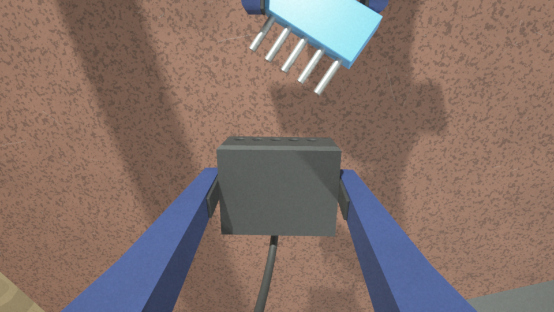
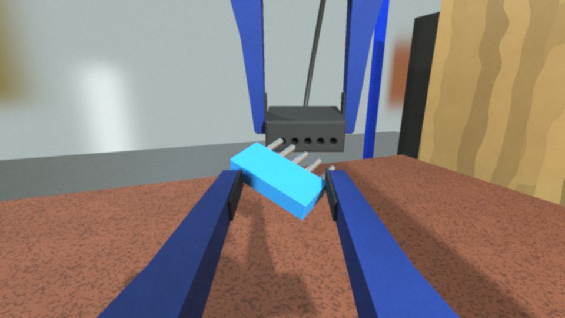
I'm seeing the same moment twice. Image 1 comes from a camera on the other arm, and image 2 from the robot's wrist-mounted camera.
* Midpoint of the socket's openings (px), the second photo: (307, 141)
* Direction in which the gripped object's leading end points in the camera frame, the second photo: [0.57, -0.45, 0.69]
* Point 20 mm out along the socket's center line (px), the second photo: (309, 154)
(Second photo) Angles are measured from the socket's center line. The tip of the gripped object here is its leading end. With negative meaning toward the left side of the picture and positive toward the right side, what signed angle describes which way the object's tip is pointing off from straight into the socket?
+34.8°
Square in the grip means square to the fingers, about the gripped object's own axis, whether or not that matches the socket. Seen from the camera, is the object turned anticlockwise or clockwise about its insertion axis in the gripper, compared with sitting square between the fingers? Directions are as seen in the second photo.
Clockwise
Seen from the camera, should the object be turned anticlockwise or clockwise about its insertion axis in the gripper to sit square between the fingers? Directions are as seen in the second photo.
Anticlockwise
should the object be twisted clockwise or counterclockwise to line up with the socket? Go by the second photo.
counterclockwise
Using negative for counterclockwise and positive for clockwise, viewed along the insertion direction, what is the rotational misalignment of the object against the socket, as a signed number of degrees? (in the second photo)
+13.4°
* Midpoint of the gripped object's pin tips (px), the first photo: (283, 71)
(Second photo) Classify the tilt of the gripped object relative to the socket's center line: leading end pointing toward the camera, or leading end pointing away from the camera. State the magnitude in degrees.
1.4° toward
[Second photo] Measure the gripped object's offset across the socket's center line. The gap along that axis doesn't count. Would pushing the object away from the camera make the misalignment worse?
No
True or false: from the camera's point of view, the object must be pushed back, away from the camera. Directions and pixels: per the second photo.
True
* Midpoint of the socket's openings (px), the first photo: (276, 139)
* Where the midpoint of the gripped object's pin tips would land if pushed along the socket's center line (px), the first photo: (282, 141)
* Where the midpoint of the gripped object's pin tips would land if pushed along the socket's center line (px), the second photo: (302, 135)
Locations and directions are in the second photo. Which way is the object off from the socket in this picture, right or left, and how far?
Left, 2.2 mm
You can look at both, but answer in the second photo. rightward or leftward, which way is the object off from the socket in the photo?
leftward
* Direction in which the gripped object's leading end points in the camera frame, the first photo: [-0.57, 0.81, 0.12]
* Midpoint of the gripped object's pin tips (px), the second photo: (305, 153)
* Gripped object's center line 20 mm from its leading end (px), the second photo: (283, 172)
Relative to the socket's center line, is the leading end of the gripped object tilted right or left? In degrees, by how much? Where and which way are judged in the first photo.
34.1° left
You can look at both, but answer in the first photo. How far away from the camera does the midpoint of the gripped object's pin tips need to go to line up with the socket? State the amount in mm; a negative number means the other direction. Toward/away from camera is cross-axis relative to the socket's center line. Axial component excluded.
+4.0
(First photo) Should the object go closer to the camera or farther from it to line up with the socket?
Farther
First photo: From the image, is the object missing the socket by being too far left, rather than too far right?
No
